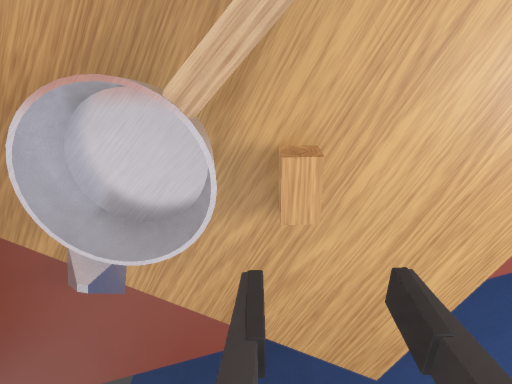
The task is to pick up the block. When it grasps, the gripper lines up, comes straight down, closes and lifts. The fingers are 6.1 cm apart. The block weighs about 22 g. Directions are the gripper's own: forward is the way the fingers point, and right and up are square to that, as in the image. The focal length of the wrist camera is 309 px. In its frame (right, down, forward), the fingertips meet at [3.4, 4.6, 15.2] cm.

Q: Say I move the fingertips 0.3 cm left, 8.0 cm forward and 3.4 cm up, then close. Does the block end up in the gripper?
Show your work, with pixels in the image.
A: Open fingertips: [255, 166] and [345, 164]
Their height above the table: 2.1 cm
Way in: clear.
The fingers overlap it by 0.5 cm from their tips.
Width at the pads: 2.7 cm
Once gripped, the pads press on it head-on.
Weight: about 22 g
Center of mass: [299, 185], 1.9 cm horizontally from the middle of where it's gripped
The pads can hold that.
Answer: Yes

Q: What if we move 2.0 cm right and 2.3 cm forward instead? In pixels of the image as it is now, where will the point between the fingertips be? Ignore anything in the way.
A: [352, 256]

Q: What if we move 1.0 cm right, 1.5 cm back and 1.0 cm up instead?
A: [356, 293]

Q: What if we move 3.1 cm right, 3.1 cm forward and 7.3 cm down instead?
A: [353, 336]

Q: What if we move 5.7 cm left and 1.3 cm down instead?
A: [211, 309]
